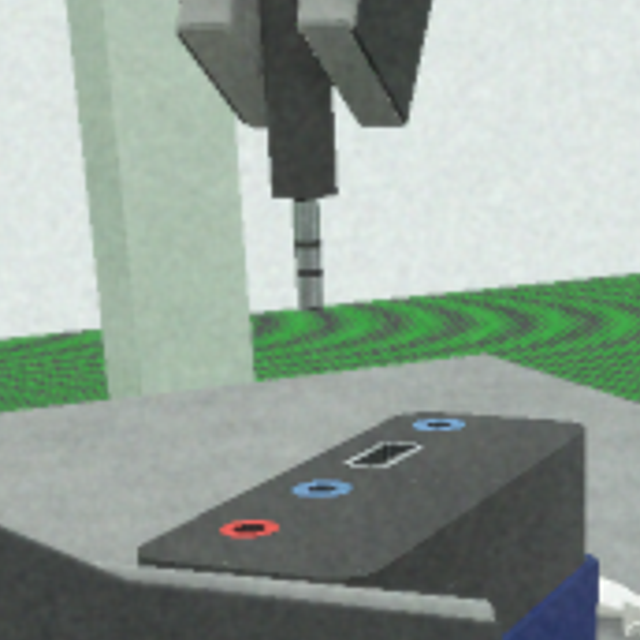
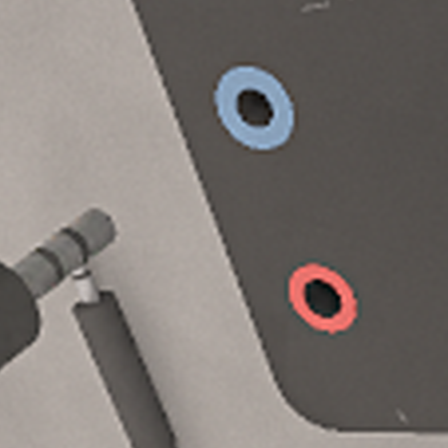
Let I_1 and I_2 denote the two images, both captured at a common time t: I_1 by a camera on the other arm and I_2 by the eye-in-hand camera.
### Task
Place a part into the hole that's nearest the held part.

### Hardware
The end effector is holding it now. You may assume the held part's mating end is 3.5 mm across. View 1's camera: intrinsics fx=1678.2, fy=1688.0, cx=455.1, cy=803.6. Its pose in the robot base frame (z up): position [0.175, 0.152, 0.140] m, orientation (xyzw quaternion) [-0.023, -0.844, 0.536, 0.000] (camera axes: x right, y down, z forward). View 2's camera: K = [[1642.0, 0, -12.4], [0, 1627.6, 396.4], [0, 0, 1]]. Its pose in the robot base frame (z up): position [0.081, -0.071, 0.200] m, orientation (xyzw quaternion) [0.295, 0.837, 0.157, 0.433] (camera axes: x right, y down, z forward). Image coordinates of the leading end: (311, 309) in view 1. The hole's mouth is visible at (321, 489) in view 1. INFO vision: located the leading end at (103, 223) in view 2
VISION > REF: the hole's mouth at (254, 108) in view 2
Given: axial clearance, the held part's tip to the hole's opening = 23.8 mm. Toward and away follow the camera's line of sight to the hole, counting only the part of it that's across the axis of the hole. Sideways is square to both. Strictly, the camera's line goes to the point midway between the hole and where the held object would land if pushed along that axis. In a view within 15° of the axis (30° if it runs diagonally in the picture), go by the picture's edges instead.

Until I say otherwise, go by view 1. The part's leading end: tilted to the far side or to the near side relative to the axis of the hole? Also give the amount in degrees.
0°
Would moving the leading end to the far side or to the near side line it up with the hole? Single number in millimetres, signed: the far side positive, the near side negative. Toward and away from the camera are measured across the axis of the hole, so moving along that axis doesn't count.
0.0
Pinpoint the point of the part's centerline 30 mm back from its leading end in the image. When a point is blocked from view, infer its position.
(296, 57)
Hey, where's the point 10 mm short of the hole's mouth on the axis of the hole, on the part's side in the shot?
(317, 415)
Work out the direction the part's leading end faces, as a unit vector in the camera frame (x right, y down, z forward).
[0.02, 0.90, 0.42]
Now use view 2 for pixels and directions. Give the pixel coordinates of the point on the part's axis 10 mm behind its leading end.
(30, 279)
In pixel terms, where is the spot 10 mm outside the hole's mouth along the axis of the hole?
(194, 154)
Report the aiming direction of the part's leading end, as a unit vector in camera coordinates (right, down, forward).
[0.63, -0.52, 0.58]
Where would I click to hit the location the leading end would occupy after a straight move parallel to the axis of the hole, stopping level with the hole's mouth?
(254, 108)
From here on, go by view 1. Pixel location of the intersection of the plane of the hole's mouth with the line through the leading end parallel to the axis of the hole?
(321, 489)
